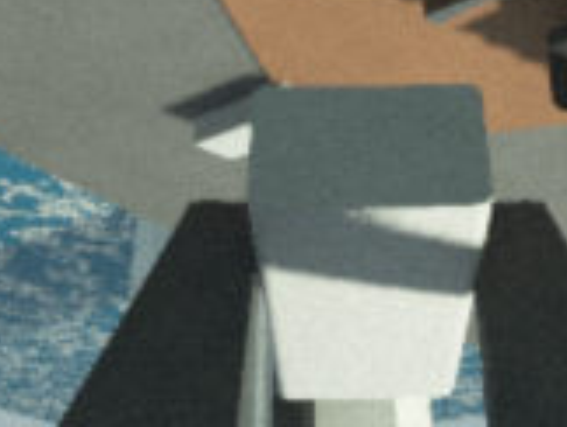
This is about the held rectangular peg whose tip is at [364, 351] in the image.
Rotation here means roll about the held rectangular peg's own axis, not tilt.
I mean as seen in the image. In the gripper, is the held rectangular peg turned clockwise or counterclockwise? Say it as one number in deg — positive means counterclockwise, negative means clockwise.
1
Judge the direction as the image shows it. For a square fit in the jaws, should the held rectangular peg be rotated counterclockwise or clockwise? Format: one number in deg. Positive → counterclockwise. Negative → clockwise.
-1
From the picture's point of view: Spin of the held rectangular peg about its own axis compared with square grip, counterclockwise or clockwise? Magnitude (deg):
Counterclockwise, 1°
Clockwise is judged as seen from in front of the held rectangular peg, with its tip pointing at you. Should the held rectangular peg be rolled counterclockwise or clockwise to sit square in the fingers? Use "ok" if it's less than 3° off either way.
ok
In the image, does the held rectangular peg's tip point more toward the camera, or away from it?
Away
